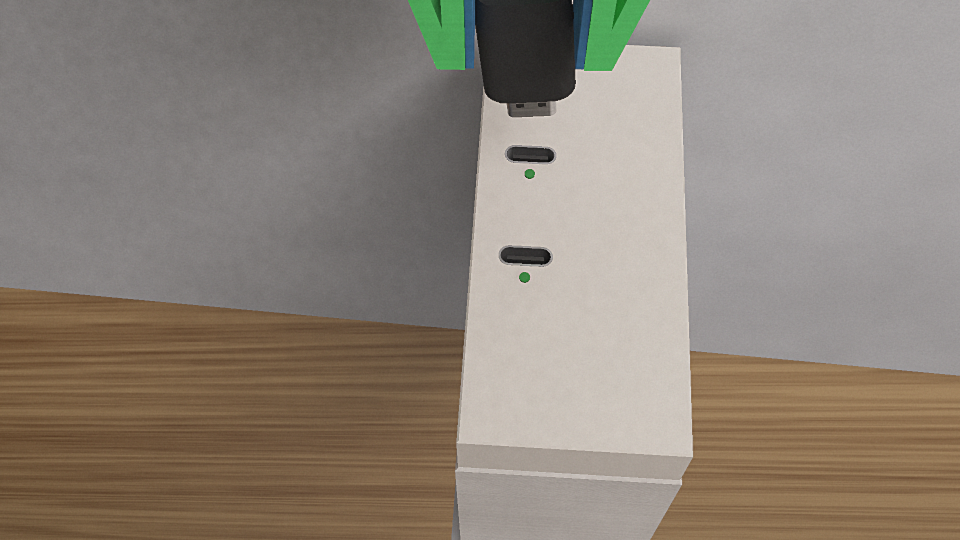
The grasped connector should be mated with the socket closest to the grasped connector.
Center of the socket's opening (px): [530, 154]
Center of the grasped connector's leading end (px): [532, 111]
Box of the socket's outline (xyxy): [506, 146, 554, 162]
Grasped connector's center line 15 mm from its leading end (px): [527, 51]
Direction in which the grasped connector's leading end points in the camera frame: [0.09, 0.50, 0.86]
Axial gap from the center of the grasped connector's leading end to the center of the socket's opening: 22.4 mm
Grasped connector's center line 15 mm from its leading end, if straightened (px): [536, 54]
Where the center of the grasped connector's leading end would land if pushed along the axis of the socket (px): [527, 182]
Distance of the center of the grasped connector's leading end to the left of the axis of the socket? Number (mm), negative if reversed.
0.3
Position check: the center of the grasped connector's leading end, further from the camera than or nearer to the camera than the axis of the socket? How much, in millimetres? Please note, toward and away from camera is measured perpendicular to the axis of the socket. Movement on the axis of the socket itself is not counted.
6.4 mm nearer
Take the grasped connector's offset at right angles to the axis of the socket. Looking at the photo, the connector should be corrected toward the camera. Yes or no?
No
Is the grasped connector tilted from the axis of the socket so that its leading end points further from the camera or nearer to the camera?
Nearer
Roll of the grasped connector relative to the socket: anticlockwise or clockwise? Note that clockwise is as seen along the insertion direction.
Anticlockwise
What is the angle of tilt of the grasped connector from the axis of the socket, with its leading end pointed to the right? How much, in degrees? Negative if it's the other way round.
5
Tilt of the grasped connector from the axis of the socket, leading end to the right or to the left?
Right
